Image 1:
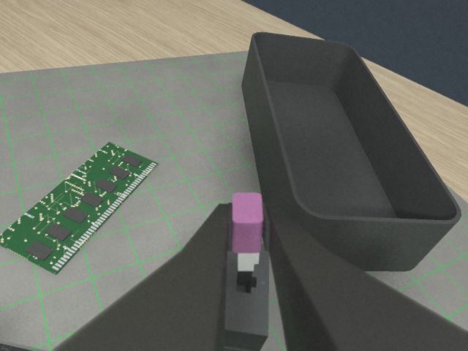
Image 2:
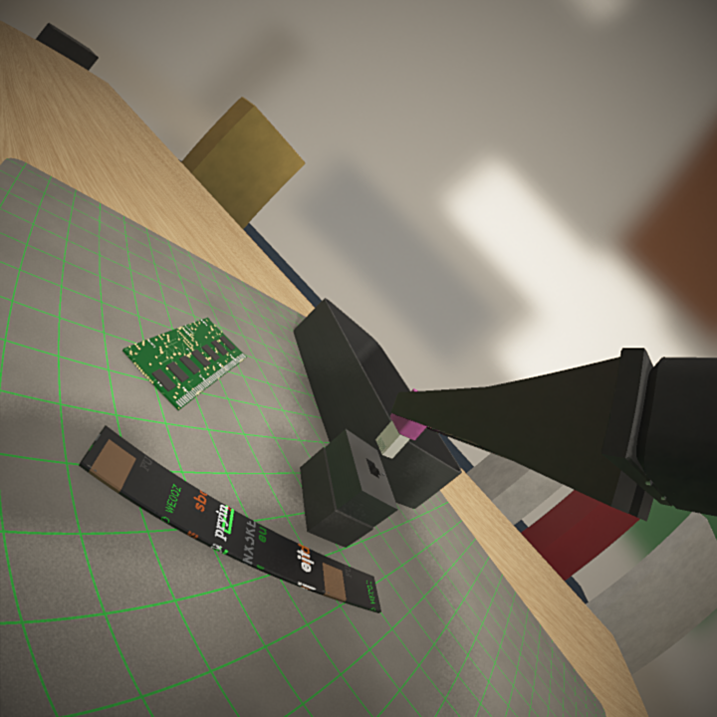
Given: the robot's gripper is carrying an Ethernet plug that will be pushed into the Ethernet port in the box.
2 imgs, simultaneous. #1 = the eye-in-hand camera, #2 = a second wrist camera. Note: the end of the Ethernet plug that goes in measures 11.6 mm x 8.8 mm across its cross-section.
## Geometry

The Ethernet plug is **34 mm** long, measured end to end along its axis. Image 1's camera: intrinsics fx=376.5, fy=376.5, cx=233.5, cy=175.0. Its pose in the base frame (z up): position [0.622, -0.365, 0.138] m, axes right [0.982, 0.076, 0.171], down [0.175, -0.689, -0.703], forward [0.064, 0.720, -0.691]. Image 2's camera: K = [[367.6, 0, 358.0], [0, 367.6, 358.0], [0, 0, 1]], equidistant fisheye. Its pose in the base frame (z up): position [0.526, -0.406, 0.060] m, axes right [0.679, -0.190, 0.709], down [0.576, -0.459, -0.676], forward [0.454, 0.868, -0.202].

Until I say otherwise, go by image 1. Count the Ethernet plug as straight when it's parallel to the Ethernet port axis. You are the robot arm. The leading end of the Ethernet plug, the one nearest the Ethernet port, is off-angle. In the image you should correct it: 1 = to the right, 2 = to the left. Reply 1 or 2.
2
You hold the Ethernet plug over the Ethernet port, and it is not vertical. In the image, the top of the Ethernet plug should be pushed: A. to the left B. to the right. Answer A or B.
B
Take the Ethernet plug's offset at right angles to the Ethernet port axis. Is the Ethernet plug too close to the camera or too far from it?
Too far
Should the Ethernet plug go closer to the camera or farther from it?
Closer
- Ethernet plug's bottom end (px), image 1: [245, 259]
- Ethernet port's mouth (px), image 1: [244, 280]
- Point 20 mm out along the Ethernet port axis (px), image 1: [253, 255]
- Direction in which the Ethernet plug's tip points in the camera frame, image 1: [0.00, 0.73, 0.68]
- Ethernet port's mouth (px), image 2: [372, 468]
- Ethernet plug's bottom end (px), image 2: [383, 449]
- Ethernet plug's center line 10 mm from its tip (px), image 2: [395, 435]
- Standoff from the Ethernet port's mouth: 10.6 mm
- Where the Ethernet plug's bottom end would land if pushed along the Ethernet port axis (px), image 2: [368, 461]
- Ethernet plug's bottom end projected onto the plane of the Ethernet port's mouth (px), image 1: [241, 272]
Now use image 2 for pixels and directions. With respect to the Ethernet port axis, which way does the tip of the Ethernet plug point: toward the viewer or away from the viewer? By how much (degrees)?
6 deg away
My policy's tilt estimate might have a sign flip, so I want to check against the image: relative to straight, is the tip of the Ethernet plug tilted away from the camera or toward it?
The tip is tilted away from the camera.
